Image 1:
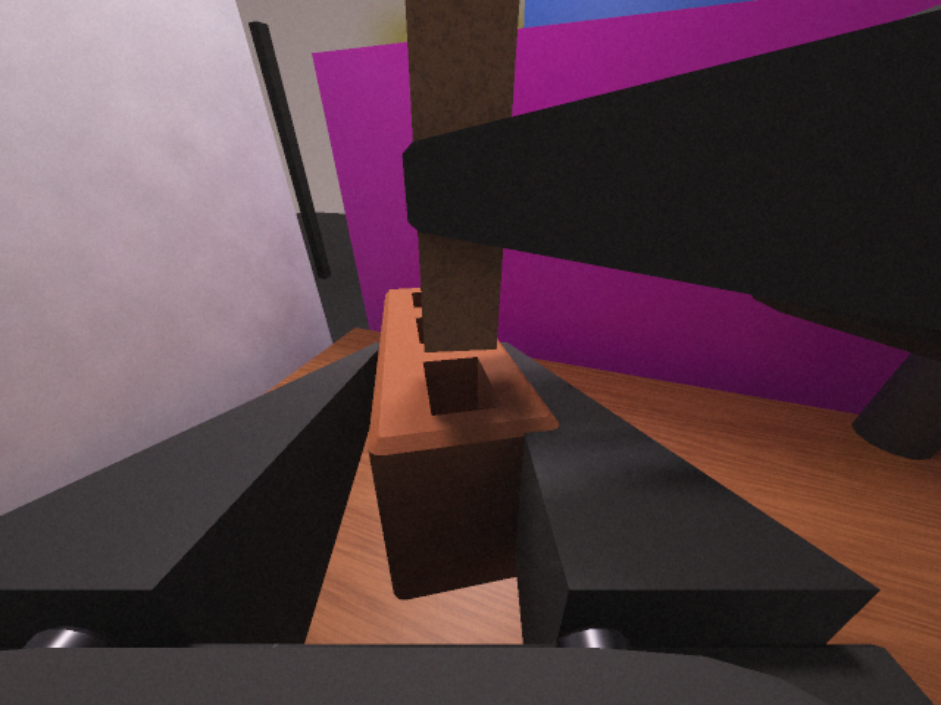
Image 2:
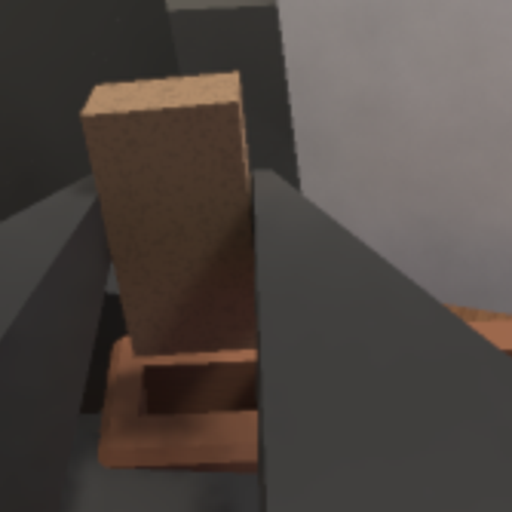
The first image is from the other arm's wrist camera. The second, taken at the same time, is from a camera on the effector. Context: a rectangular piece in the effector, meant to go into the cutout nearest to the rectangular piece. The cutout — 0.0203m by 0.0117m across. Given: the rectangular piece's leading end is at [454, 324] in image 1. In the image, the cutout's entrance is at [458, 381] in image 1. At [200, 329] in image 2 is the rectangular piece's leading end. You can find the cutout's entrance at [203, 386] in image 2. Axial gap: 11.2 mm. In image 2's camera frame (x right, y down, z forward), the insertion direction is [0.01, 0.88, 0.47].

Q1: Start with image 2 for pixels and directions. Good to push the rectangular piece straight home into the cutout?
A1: Not yet. Swing the rectangular piece's rear end 5 deg right, pivoting on its tip. Turn it 3 deg counterclockwise, as seen from its rear end. Then guide it straight in.

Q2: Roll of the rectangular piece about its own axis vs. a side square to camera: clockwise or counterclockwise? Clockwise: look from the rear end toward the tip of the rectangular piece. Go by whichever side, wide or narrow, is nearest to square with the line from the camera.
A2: Clockwise
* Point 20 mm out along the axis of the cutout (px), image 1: [454, 272]
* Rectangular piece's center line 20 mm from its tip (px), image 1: [454, 195]
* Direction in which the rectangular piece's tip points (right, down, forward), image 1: [-0.02, 0.86, 0.50]
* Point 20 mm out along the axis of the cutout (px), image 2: [198, 283]
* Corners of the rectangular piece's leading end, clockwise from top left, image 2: [142, 313], [262, 303], [264, 348], [134, 357]
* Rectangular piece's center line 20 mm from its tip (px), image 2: [182, 217]
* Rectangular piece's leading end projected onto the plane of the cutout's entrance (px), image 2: [203, 385]
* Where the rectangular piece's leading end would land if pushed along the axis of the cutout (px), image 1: [456, 381]

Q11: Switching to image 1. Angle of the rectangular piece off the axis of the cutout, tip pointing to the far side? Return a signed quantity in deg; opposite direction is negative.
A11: 5
